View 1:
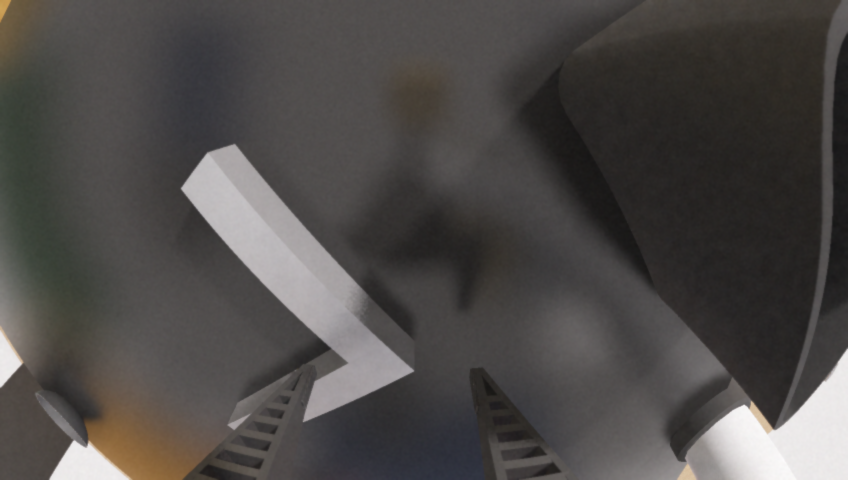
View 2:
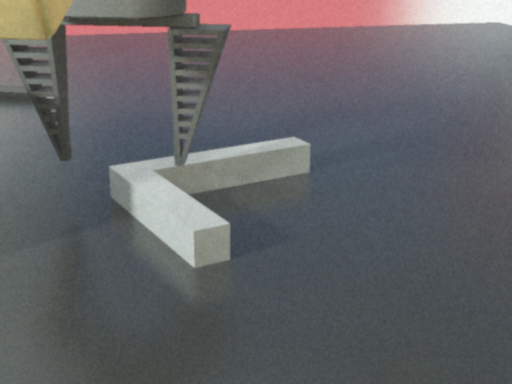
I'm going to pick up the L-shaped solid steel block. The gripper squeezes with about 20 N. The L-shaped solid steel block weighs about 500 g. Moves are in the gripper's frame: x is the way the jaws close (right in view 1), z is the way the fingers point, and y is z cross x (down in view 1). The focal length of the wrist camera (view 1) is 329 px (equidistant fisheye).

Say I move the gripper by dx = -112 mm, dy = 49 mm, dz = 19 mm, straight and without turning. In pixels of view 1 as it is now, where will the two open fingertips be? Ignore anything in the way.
(173, 380) and (249, 396)

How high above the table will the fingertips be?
2 mm

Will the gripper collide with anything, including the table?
Yes

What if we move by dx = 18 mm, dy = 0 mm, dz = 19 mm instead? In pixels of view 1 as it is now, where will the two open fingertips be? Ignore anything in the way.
(368, 340) and (506, 338)

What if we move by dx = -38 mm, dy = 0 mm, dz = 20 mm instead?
(249, 330) and (372, 338)

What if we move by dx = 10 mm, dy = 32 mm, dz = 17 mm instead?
(358, 390) and (480, 390)
